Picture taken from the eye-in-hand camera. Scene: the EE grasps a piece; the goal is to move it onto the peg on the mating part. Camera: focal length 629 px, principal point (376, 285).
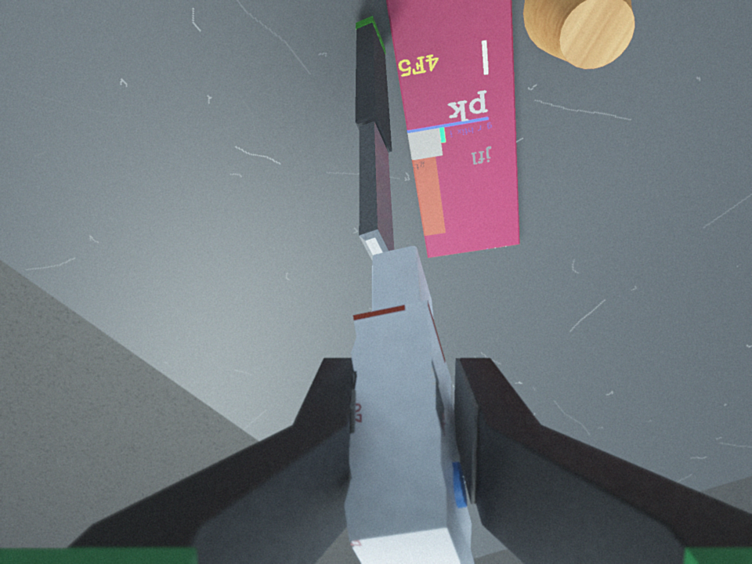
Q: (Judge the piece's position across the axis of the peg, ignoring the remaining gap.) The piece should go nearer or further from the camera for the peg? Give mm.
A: Further, 2.1 mm.
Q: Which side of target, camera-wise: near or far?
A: Near.
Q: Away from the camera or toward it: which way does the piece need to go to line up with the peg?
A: away
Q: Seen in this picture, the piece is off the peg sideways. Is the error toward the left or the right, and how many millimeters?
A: Toward the right, 5.4 mm
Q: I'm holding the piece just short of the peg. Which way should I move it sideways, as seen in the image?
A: Left.
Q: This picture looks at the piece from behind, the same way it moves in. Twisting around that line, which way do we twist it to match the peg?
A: Counterclockwise.
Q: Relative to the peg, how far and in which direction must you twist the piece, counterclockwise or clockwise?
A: Twist it 7° counterclockwise.
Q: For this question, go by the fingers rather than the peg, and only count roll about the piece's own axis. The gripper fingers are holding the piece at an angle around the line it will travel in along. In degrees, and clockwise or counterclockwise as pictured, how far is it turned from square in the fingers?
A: 15 degrees, counterclockwise
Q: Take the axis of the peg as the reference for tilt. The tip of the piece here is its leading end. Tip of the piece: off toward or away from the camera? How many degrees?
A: Away, 3°
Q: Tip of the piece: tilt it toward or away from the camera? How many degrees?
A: Toward, 3°
